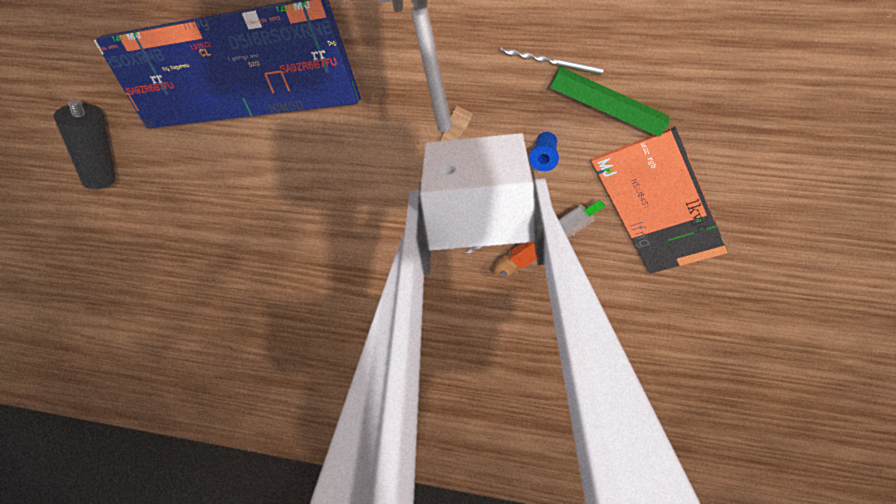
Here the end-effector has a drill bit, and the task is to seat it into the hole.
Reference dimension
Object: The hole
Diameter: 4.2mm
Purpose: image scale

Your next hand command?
Swing the drill bit's rear end 5° to the right and 3° toward the viewer, pivoting on its leading end. Move the drill bit 1 mm to the left and 3 mm away from the viewer. Then push it straight in.
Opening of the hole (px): (447,170)
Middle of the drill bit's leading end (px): (445,129)
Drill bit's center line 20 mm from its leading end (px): (425,37)
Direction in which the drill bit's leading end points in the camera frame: [0.20, 0.81, 0.55]
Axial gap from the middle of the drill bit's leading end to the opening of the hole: 12 mm
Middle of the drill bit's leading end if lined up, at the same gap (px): (441,123)
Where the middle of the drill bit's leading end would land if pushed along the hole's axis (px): (451,176)
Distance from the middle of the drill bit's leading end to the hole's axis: 3 mm
